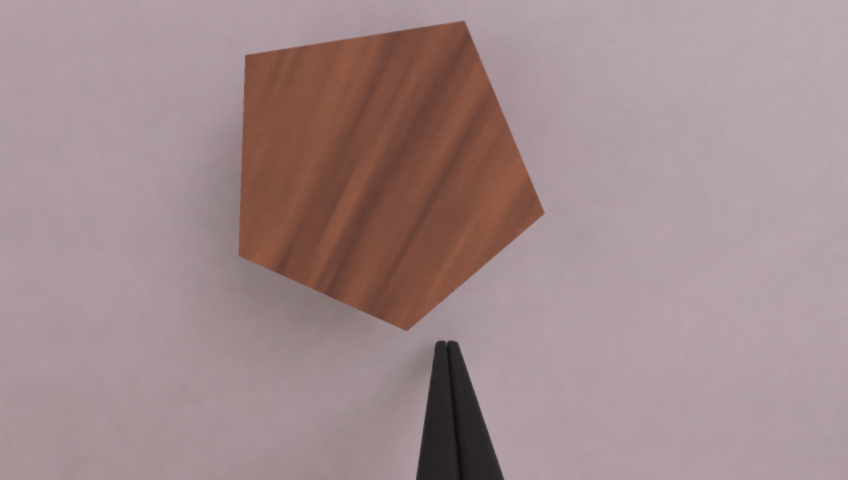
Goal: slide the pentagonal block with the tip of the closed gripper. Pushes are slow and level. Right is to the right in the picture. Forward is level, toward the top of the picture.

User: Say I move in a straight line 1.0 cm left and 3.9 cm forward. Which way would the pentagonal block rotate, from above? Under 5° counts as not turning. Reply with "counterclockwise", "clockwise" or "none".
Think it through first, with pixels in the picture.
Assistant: The push goes from (446, 347) to (412, 227).
In the picture, it goes mostly up.
The center of mass is at (386, 168). Projected to the push's height, it's at (389, 158).
The push's line passes through the center of mass.
Pushing up, through the center of mass, slides it with almost no turn.
Answer: none
